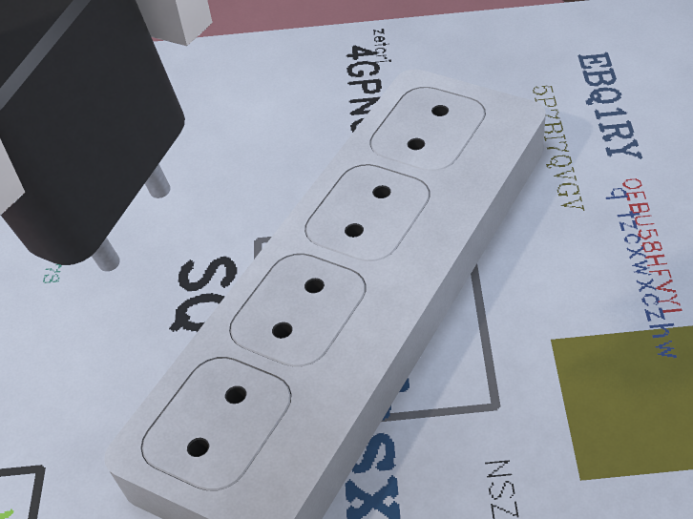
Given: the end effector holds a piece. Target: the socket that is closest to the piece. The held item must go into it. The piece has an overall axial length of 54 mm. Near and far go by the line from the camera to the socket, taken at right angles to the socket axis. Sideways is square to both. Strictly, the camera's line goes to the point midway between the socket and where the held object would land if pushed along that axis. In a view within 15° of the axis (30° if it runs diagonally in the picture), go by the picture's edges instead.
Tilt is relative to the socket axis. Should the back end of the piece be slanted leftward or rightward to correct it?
It should be slanted rightward.
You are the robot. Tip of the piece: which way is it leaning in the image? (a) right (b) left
a
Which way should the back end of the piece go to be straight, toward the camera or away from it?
Away from the camera, by 8°.
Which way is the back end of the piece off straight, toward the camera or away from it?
Toward the camera, by 8°.
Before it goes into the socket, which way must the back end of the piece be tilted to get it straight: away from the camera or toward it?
The back end must be tilted 8° away from the camera.
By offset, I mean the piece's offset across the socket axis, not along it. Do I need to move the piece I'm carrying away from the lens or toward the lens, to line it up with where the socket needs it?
I need to move it away from the lens.
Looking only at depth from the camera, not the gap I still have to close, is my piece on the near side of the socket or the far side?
It's on the near side.
